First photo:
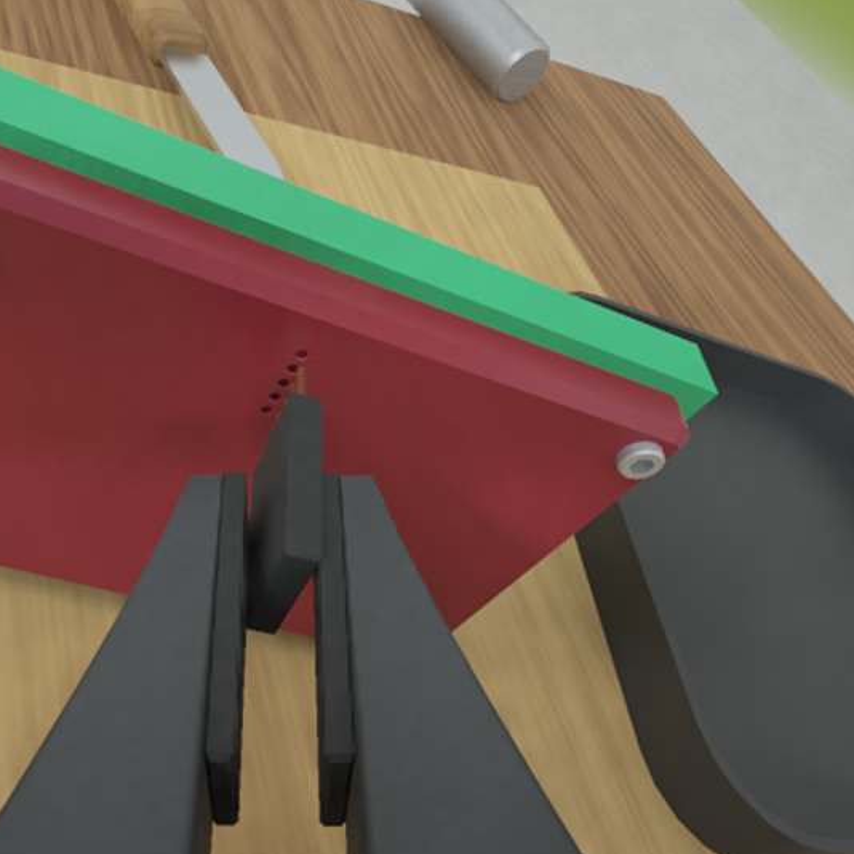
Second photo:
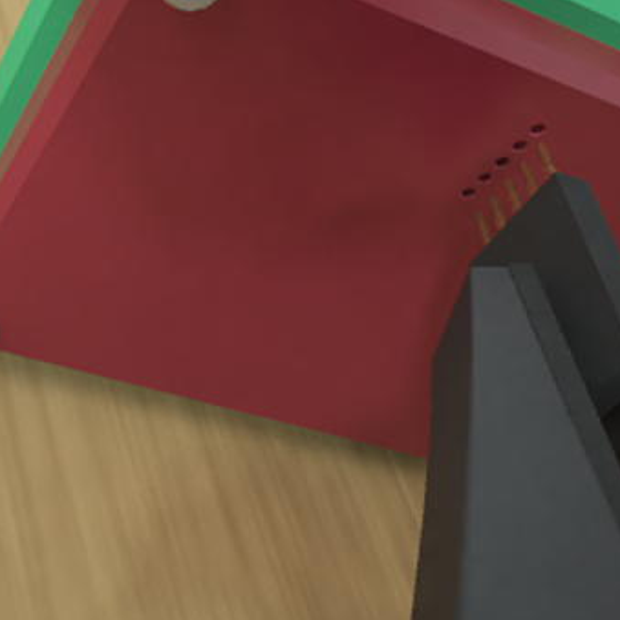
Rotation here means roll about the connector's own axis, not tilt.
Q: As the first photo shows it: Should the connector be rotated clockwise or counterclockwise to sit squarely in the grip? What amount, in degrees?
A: 18° counterclockwise
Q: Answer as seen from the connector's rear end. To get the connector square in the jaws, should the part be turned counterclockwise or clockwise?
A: counterclockwise
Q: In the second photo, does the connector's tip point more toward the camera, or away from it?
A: away
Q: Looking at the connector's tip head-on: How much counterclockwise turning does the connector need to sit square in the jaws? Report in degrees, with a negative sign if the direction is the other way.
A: -18
